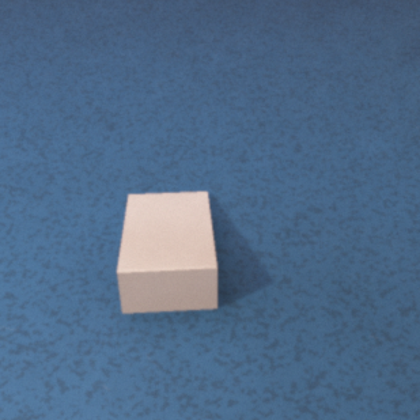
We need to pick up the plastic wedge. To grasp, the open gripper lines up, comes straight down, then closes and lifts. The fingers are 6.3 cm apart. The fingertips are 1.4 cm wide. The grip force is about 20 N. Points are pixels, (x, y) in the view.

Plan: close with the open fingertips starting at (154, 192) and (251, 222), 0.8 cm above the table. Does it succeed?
No.
